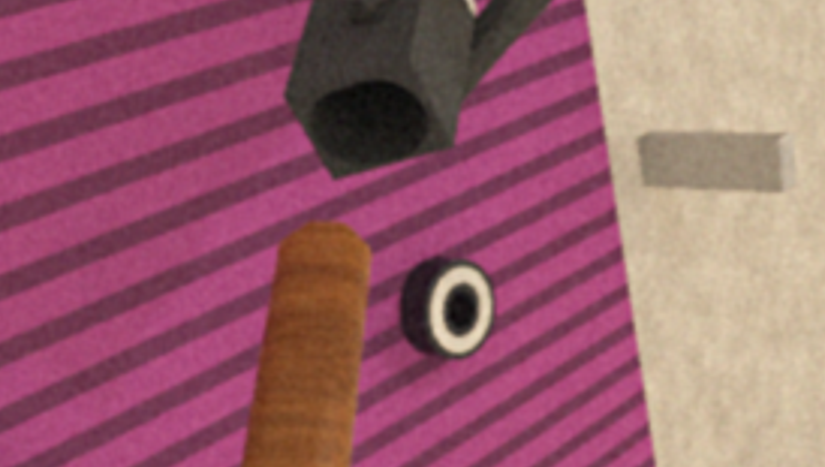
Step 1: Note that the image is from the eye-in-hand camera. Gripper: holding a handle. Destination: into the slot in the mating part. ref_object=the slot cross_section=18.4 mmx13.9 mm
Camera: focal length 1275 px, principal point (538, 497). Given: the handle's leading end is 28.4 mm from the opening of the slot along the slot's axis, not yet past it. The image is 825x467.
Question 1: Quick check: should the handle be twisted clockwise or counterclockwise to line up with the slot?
counterclockwise

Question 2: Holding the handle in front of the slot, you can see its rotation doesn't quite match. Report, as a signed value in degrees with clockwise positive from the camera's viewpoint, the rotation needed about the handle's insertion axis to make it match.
-21 degrees
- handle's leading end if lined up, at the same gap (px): (340, 249)
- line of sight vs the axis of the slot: 37°

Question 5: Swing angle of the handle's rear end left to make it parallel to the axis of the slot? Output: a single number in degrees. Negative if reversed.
+4

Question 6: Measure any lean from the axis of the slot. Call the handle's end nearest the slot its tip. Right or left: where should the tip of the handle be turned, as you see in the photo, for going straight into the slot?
right

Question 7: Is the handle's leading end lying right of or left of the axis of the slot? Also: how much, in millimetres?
left, 2 mm

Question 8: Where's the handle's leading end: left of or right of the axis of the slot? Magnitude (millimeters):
left, 2 mm
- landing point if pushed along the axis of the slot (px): (358, 109)

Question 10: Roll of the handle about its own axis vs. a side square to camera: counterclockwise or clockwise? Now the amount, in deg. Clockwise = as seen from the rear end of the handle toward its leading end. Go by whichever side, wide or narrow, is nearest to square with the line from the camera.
counterclockwise, 12°
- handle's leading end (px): (327, 235)
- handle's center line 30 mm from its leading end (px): (305, 399)
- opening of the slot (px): (369, 123)
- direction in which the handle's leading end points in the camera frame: [-0.01, -0.79, 0.61]
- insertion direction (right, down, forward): [0.06, -0.79, 0.61]
